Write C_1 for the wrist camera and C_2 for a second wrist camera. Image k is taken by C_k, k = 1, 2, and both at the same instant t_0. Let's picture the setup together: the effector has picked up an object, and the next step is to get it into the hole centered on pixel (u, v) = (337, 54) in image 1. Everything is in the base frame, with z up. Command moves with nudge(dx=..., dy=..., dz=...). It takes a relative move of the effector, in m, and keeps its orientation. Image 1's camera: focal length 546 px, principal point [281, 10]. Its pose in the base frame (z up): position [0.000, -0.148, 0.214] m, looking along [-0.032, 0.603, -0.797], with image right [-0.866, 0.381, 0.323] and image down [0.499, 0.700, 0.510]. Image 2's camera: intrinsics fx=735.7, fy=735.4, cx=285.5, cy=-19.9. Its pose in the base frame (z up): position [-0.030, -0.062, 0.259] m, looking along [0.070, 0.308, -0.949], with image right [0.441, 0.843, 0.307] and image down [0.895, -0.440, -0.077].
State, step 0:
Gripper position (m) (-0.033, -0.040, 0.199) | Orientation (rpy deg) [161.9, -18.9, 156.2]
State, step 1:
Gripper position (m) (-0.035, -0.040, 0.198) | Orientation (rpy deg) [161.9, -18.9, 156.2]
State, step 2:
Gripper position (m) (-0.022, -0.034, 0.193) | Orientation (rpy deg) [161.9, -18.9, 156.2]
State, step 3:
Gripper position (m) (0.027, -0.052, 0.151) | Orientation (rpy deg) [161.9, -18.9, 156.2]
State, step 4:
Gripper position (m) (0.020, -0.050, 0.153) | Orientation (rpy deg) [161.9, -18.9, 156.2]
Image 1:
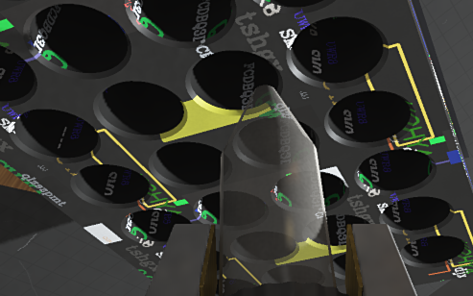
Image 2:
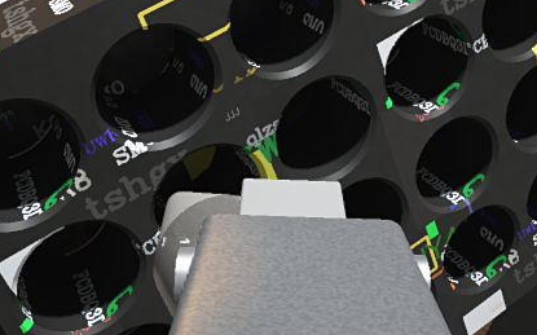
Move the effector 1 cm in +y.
nudge(dx=0.000, dy=0.010, dz=0.000)
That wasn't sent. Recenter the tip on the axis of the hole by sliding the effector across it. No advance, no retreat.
nudge(dx=-0.017, dy=0.007, dz=0.006)
